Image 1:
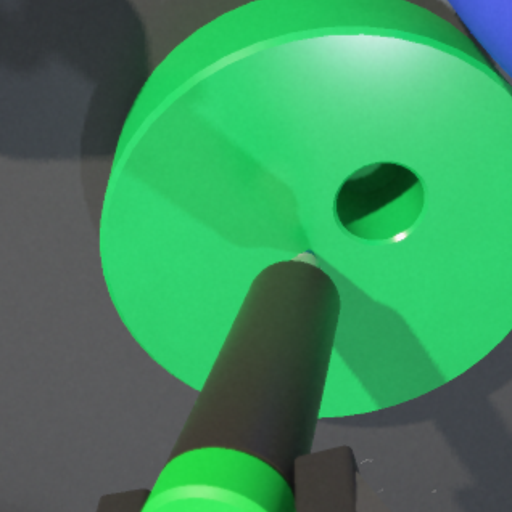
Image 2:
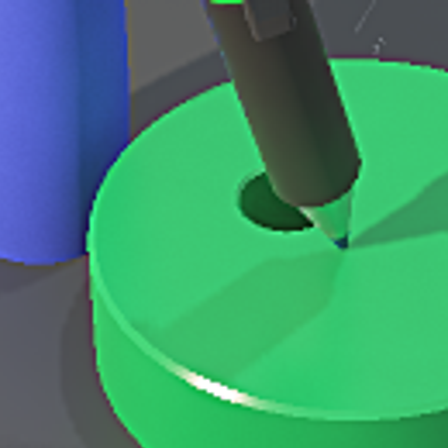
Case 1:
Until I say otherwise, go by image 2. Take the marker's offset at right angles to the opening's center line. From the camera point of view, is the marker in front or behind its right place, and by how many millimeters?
In front, 15.3 mm
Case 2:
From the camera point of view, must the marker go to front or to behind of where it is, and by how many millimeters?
To behind, 15.3 mm
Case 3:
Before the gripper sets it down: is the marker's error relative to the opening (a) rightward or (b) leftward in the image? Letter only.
a
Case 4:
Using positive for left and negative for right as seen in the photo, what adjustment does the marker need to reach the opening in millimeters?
+11.1 mm
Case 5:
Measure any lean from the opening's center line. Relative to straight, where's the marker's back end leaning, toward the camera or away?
It's leaning toward the camera.
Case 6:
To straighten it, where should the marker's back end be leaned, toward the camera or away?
It should be leaned away from the camera.
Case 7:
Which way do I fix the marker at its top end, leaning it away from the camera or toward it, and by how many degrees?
Away from the camera, 12.7°
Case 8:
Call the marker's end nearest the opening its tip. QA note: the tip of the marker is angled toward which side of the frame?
Right
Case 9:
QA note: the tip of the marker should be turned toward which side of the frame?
Left
